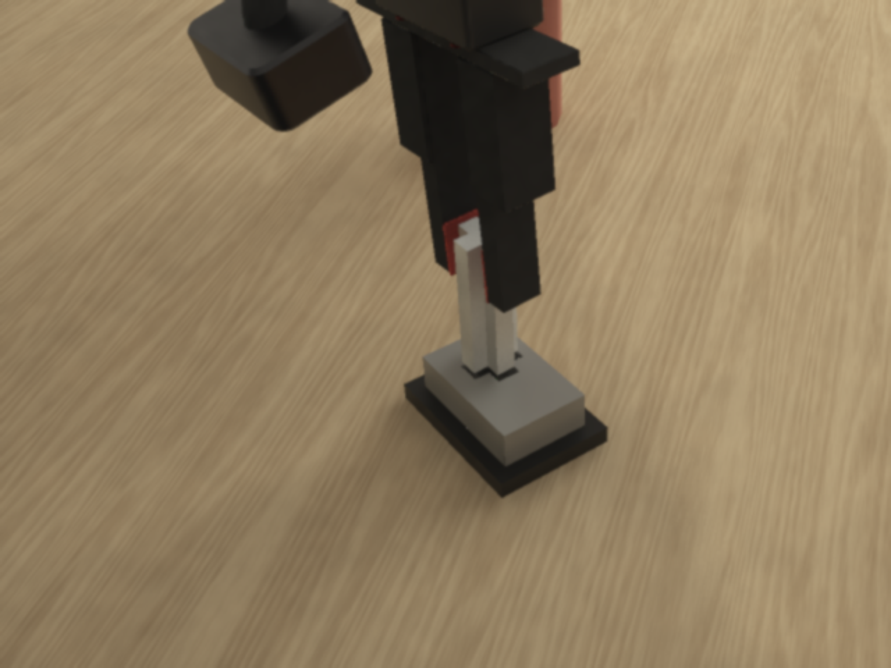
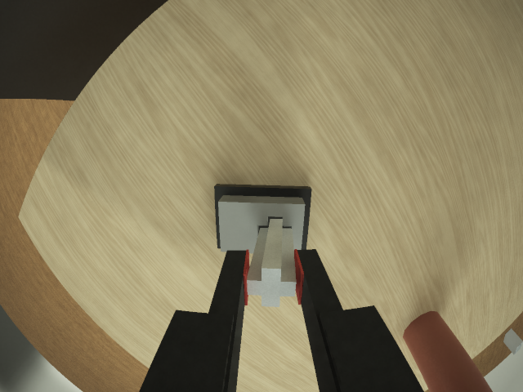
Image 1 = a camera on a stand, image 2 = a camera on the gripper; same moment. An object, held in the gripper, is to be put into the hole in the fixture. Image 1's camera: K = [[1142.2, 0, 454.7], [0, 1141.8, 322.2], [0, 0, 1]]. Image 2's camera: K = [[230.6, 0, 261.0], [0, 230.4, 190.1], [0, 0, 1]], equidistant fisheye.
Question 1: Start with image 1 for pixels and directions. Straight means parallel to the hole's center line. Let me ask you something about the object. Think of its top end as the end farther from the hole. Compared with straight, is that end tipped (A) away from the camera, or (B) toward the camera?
B
